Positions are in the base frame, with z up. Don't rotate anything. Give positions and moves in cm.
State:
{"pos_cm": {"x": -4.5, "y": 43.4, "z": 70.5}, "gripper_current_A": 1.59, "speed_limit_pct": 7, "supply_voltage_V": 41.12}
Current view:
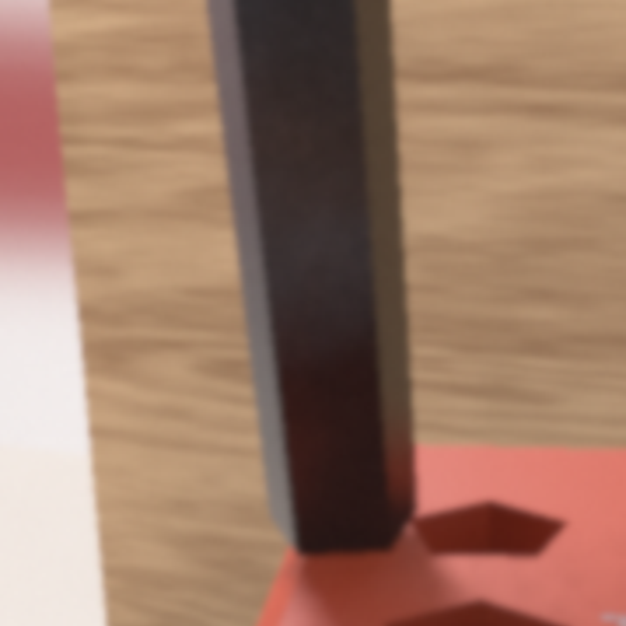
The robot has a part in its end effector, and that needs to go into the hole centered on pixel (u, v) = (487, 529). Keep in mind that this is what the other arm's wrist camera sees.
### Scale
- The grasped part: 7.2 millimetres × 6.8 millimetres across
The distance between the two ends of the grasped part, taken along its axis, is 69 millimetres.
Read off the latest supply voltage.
41.12 V
